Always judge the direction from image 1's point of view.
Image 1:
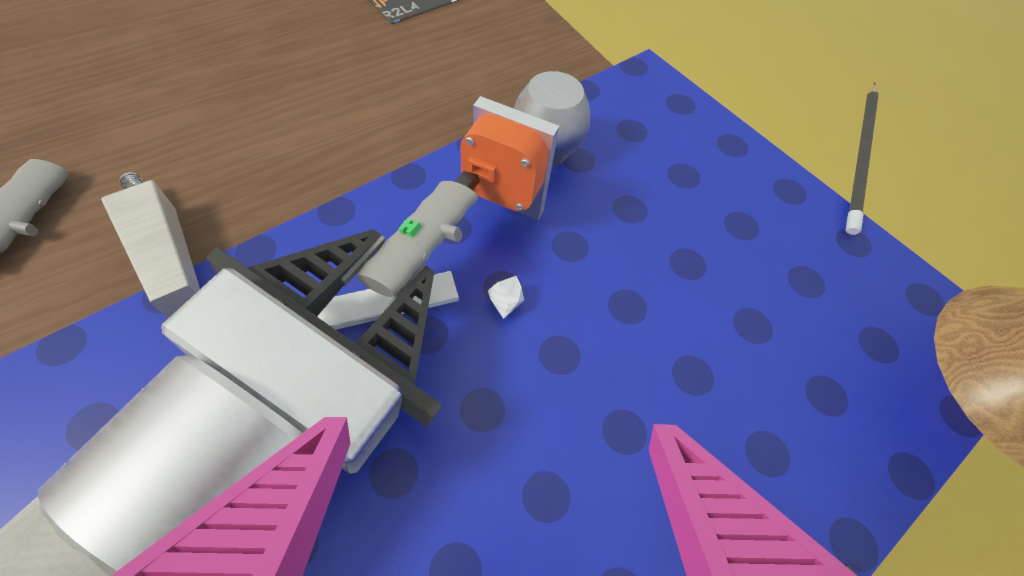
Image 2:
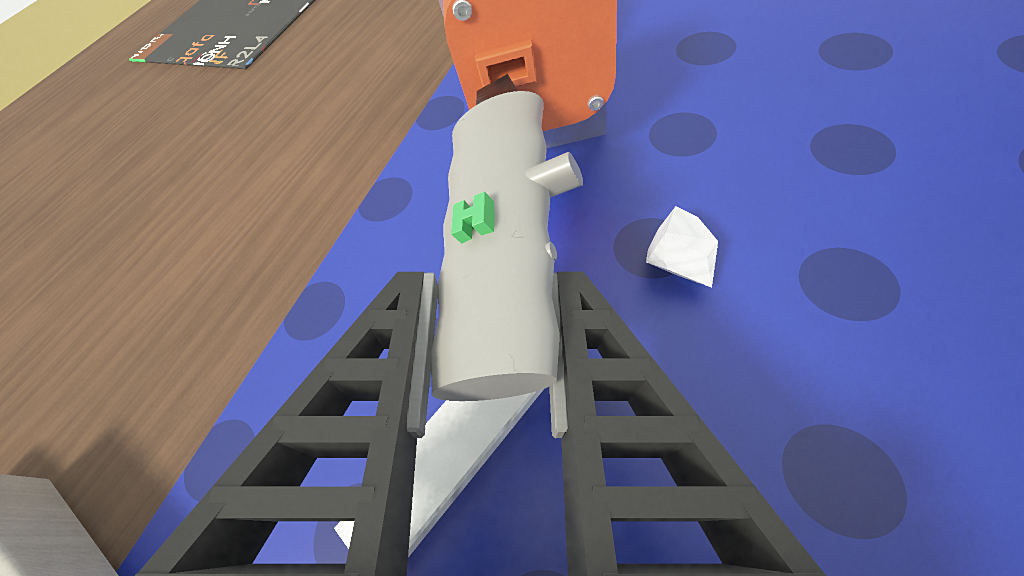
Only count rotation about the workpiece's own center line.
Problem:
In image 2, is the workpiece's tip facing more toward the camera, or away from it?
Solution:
away
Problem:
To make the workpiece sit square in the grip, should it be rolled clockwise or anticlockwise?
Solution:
clockwise
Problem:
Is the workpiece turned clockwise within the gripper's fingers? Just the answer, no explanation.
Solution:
no
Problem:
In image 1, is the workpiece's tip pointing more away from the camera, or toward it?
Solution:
away
